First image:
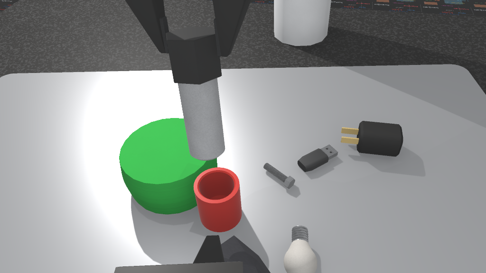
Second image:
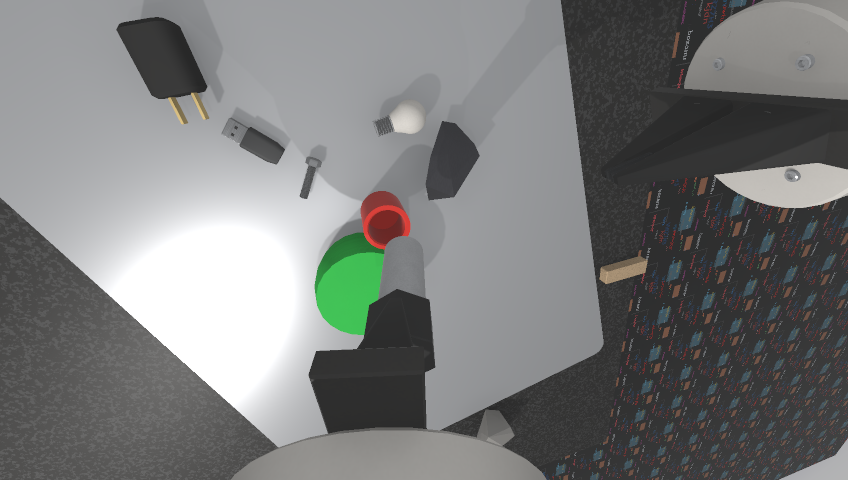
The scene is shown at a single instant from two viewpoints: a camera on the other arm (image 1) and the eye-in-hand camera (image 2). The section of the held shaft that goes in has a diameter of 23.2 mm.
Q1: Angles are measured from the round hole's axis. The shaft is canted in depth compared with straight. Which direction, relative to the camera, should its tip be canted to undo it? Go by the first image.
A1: Away from the camera
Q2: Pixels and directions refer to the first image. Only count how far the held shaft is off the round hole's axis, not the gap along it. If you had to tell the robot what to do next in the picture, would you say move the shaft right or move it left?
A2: I'd say move it right.
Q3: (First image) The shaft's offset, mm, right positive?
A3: -2 mm
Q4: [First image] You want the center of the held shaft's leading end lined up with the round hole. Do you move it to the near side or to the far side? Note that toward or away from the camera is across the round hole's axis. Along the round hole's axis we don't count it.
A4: far side
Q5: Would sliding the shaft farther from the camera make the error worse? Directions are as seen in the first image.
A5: No
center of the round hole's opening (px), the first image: (216, 184)
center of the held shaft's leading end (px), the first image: (207, 152)
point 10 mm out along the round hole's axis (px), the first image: (215, 175)
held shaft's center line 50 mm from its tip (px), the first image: (197, 80)
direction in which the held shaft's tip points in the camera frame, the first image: [0.07, 0.86, 0.51]
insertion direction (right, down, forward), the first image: [0.05, 0.72, 0.69]
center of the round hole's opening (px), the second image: (387, 227)
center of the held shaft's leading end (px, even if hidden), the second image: (404, 250)
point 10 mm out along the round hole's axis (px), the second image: (389, 233)
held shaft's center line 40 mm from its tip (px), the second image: (402, 294)
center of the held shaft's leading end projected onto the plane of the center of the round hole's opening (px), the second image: (394, 226)
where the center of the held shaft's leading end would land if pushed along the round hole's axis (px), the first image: (213, 189)
